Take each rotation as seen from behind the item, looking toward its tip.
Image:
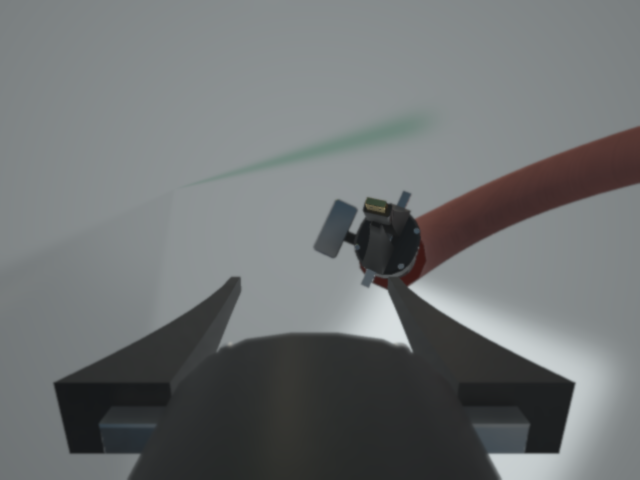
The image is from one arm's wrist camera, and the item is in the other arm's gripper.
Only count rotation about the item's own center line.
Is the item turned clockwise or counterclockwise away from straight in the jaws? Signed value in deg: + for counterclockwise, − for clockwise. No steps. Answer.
-9
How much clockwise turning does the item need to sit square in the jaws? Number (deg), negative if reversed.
-9
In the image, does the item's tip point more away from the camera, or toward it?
Toward
